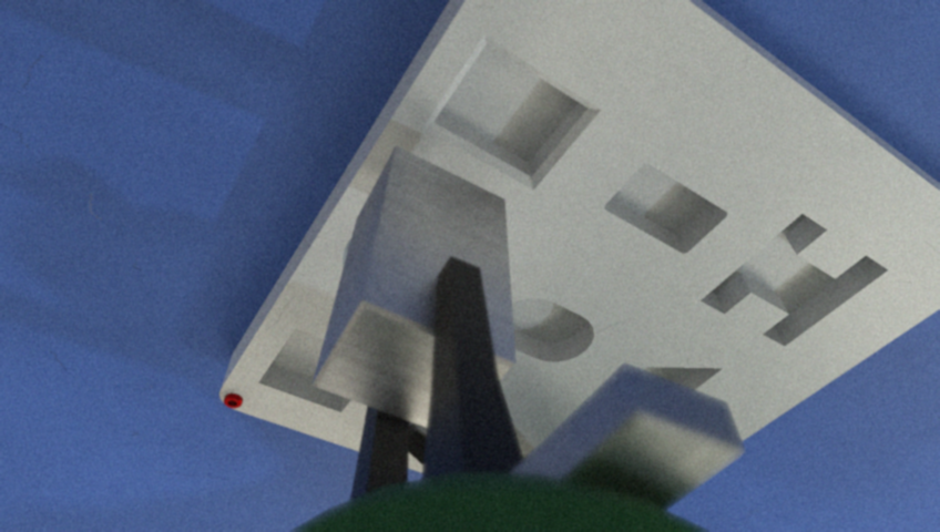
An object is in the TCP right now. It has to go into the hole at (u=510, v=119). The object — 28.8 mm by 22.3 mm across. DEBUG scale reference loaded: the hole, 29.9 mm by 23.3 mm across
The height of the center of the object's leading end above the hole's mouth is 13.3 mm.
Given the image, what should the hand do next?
Swing the object's rear end 4° further from the camera, pivoting on its leading end. Twist it 4° clockwise, as seen from its rear end. Shift the object 20.4 mm to the right and 15.7 mm nearer to the camera. Then guide it straight in.
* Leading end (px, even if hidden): (430, 207)
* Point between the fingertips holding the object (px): (423, 317)
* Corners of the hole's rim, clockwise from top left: (486, 47), (589, 112), (532, 181), (433, 126)
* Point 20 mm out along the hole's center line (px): (517, 162)
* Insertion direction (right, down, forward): [-0.02, -0.65, 0.76]
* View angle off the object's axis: 31°
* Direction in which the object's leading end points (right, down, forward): [0.01, -0.59, 0.81]
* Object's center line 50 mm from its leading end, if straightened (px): (423, 363)
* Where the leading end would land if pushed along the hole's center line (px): (431, 177)
